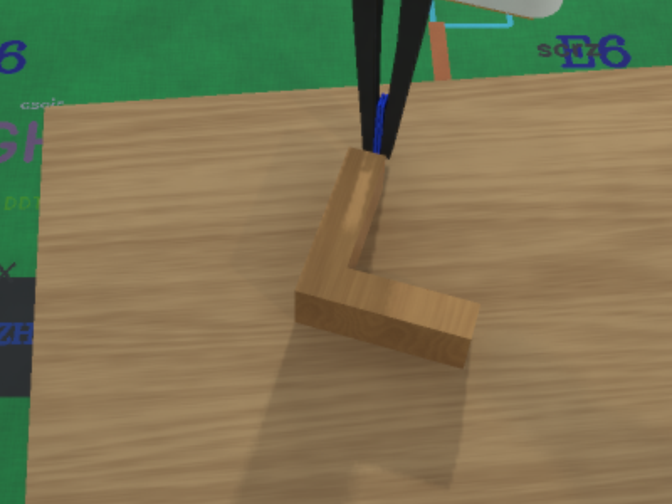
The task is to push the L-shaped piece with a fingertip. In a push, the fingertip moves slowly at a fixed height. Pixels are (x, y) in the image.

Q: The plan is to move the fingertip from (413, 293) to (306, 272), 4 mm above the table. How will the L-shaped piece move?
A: It slides along with almost no turn.
